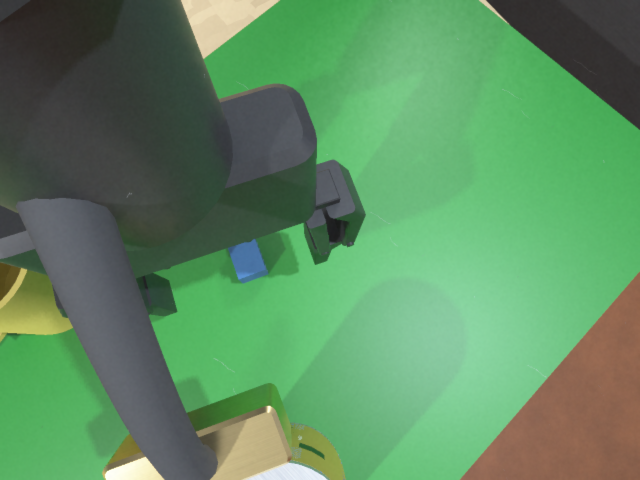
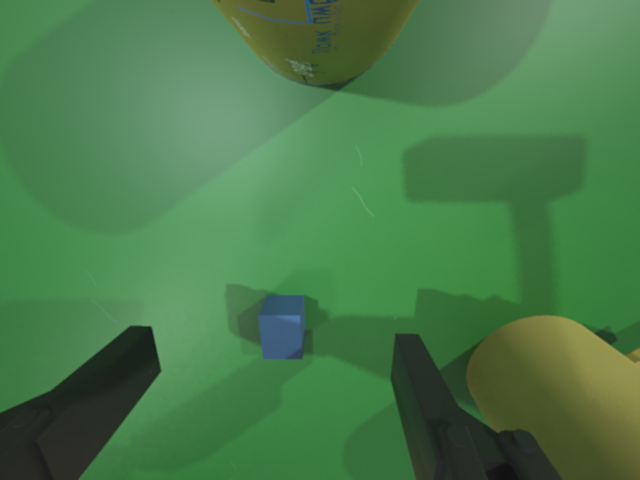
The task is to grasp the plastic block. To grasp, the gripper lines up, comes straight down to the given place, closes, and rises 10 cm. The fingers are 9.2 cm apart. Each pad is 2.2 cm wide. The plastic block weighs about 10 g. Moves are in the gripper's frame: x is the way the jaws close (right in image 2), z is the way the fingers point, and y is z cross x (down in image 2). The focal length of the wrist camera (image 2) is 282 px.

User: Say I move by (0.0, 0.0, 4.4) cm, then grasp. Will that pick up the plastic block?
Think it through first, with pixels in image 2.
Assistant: Open fingertips: (204, 294) and (375, 298)
Their height above the table: 0.6 cm
Way in: clear.
The fingers overlap it by 1.4 cm from their tips.
Width at the pads: 2.0 cm
Once gripped, the pads press on it head-on.
Weight: about 10 g
Center of mass: (284, 326), 1.1 cm horizontally from the middle of where it's gripped
The pads can hold that.
Answer: Yes

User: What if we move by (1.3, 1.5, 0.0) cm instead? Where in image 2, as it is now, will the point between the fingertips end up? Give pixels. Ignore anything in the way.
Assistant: (307, 384)

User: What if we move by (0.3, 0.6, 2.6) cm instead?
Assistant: (290, 325)

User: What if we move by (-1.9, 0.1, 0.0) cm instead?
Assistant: (226, 354)

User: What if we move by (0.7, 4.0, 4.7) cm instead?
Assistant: (303, 353)

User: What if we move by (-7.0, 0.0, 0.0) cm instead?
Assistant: (98, 347)

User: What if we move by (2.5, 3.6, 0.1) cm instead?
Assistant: (335, 422)

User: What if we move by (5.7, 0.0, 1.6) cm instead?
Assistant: (411, 332)
